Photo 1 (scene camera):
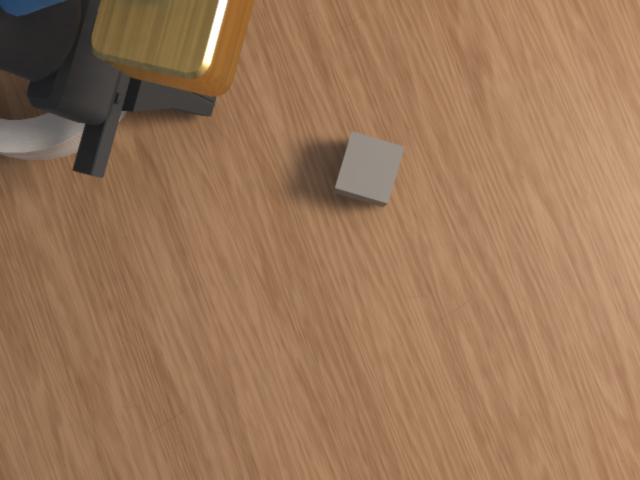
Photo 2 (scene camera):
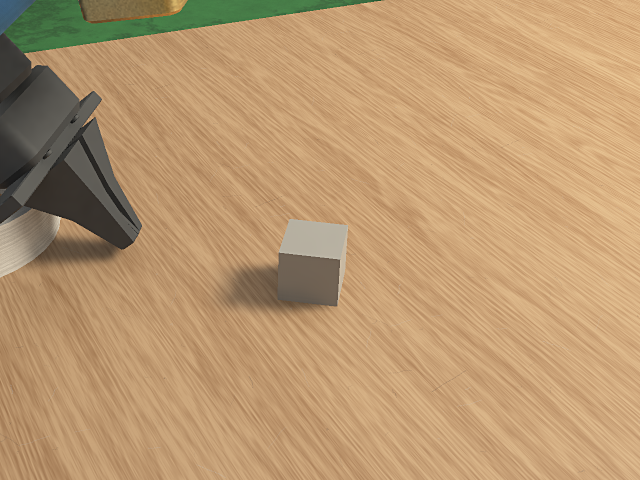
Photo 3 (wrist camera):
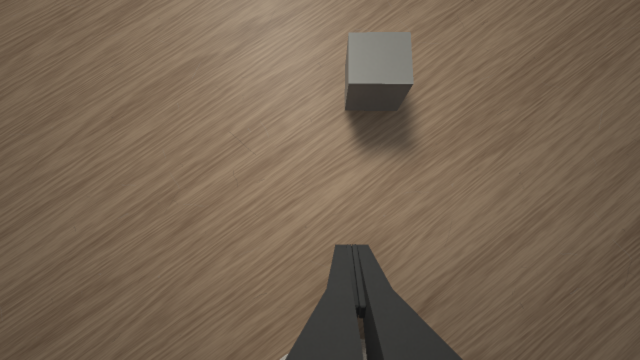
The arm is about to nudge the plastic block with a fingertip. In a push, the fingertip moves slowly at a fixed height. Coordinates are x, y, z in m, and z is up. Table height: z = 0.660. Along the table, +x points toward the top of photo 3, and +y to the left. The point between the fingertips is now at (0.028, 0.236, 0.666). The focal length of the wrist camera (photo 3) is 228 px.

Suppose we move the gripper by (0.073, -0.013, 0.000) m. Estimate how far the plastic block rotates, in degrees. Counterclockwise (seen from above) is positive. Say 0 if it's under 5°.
0

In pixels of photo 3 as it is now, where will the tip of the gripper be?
(372, 98)

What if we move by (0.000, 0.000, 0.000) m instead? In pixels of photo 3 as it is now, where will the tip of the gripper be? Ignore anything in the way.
(351, 249)
